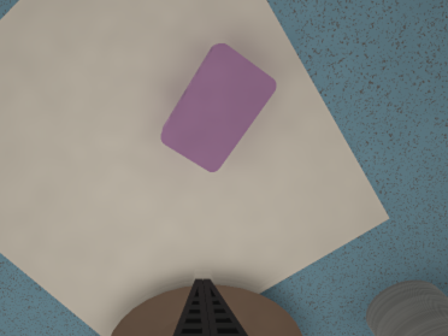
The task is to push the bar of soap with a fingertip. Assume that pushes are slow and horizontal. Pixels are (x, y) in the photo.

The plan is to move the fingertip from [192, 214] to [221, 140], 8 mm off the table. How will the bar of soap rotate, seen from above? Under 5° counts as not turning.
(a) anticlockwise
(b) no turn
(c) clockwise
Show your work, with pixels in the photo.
In the photo, it goes mostly up.
The center of mass is at [215, 110].
The push's line passes right of the center of mass.
Pushing up, right of the center of mass, turns it counterclockwise.
Answer: a
